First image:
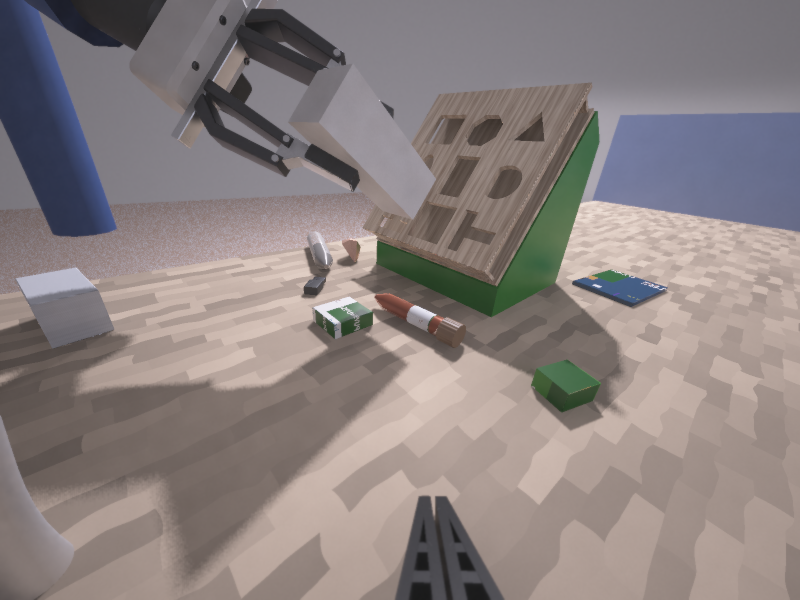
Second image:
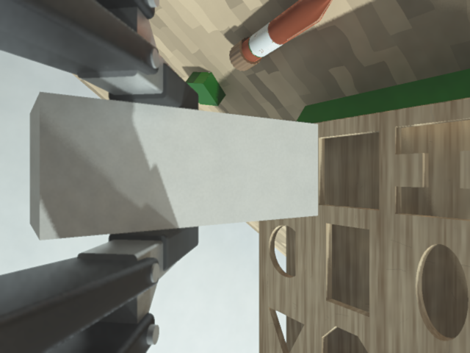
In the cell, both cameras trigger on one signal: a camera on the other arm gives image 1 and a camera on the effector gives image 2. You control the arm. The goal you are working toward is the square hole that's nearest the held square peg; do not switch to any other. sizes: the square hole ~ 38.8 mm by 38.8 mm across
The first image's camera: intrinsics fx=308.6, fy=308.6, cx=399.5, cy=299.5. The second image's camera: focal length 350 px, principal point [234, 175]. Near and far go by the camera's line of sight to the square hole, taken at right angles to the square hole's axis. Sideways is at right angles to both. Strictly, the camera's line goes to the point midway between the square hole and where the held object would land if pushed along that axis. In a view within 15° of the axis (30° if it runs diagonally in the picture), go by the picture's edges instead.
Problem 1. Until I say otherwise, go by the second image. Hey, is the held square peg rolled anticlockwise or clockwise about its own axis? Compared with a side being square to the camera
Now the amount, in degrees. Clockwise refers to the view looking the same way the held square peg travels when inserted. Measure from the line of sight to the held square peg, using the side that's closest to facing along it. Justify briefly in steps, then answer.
Across its leading end, its midline runs from [286, 211] to [286, 129]
Square to the camera, that would run from [286, 211] to [287, 129]
So it's rolled about 1° anticlockwise
=> anticlockwise, 1°
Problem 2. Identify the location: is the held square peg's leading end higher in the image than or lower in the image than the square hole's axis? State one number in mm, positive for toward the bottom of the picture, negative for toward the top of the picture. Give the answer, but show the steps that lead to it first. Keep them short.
Leading end at [286, 170], square hole at [346, 171]
Gap along the axis ≈ 42.4 mm
Pushed straight in, it lands at [346, 171]
Its miss has a component of 0.1 px toward the top of the picture
Scale that way ≈ 1.88 px/mm
Offset = 0.1 / 1.88 = 0.1 mm
=> -0.1
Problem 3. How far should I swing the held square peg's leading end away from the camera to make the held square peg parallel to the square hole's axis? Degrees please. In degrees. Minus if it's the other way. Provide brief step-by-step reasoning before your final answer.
Leading end at [286, 170]
50 mm back along its center line: [189, 169]
If it were straight, that would be at [189, 169]
The difference has a component of 0.3 px further from the camera
At about 1.17 px/mm, that's 0.3 / 1.17 = 0.3 mm
Its rear end leans asin(0.3 / 50) = 0° that way
=> 0
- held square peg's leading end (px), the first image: [408, 195]
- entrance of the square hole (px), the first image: [431, 221]
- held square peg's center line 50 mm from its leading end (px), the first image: [372, 155]
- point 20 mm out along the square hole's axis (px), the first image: [421, 210]
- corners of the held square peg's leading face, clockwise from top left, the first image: [403, 173], [436, 179], [413, 219], [382, 210]
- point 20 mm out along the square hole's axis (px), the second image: [320, 170]
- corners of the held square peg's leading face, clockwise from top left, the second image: [261, 133], [317, 124], [317, 215], [261, 208]
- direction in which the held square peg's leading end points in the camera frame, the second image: [0.83, 0.00, 0.55]
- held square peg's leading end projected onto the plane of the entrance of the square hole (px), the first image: [431, 221]
